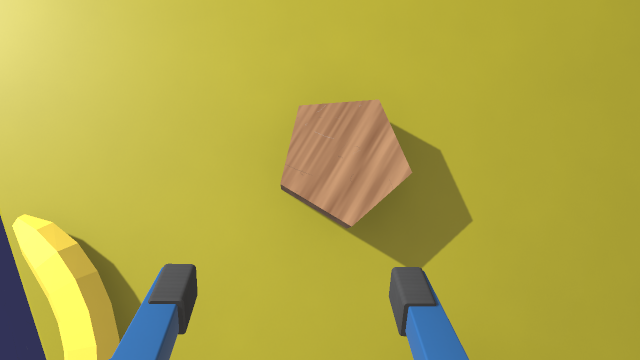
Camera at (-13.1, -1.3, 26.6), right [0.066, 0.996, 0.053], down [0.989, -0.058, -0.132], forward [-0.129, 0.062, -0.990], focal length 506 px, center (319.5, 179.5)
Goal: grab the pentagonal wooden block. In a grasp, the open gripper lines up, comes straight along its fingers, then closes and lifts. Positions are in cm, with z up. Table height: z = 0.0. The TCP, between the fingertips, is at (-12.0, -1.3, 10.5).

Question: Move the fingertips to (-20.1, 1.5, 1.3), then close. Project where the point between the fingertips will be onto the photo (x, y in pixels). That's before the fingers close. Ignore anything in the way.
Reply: (337, 107)

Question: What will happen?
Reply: It's held firmly, and lifts cleanly.

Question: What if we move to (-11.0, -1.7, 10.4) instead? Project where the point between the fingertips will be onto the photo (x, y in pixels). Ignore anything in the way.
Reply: (282, 315)

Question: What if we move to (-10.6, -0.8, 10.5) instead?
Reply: (313, 328)

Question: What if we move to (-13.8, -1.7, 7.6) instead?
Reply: (280, 227)

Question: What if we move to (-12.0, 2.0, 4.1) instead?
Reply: (368, 266)

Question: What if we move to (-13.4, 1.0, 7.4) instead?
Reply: (351, 234)

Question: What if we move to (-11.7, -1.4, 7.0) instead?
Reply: (291, 284)
